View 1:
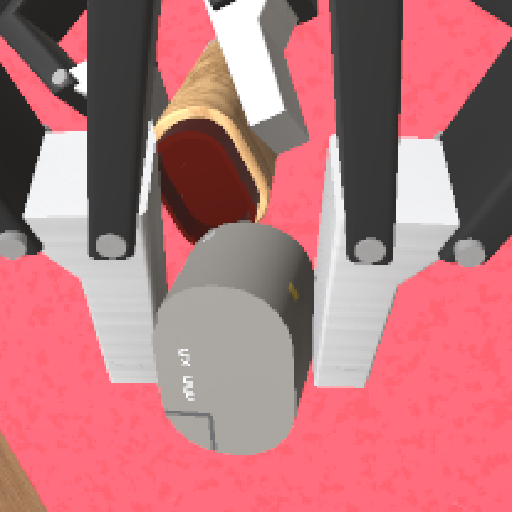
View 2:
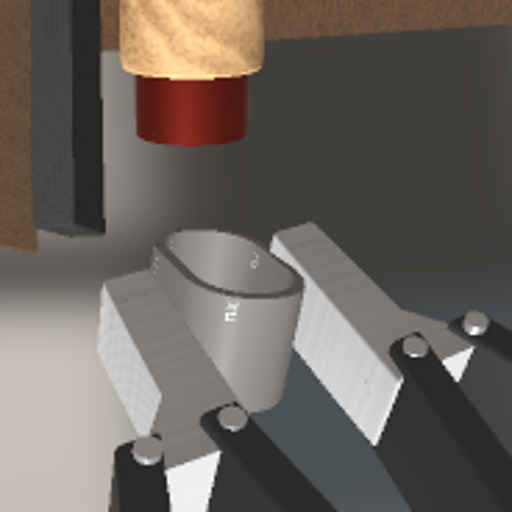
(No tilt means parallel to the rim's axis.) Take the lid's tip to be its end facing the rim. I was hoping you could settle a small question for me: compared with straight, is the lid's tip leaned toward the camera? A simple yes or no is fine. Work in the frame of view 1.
Yes
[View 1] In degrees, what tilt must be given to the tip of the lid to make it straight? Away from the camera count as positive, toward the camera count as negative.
+5.3°
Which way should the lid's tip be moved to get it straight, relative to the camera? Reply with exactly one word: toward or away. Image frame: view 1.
away
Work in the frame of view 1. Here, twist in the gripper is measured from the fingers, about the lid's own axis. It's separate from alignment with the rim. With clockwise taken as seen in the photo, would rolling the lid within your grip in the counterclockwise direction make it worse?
Yes
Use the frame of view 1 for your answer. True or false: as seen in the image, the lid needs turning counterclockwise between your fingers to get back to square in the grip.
False
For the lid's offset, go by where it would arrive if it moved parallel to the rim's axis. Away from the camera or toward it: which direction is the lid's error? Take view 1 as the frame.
Away from the camera.
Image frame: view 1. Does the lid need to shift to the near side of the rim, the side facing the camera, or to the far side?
near
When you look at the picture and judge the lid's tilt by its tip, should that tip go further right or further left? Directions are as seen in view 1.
The tip should go further left.
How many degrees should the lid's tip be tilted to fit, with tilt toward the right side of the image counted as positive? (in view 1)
-6.5°
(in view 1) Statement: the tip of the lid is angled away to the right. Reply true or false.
true
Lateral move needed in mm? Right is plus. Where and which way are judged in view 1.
-15.8 mm
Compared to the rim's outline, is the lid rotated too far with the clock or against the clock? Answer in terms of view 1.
with
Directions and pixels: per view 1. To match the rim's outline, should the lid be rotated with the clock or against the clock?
against
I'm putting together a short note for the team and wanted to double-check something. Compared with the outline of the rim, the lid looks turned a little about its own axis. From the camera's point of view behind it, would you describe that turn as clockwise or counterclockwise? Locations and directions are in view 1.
Clockwise
